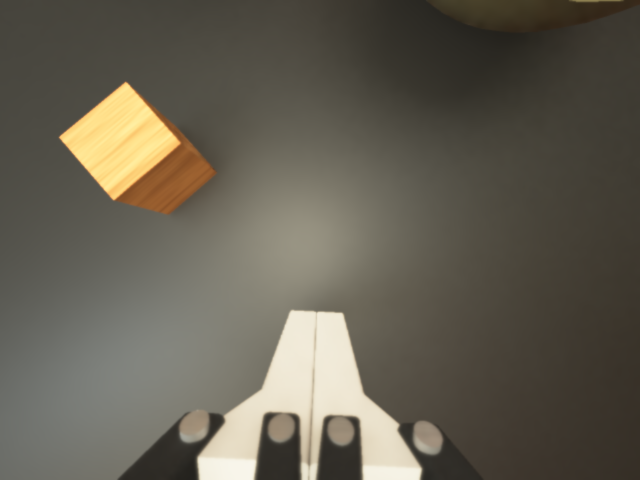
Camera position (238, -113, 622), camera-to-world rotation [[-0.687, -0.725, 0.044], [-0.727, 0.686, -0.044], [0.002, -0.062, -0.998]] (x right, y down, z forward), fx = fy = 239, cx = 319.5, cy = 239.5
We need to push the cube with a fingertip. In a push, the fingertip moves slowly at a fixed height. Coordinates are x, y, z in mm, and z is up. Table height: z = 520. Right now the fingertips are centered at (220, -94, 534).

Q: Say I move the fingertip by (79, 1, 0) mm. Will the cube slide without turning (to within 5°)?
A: Yes

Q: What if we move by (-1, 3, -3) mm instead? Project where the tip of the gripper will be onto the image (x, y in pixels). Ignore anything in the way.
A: (312, 336)
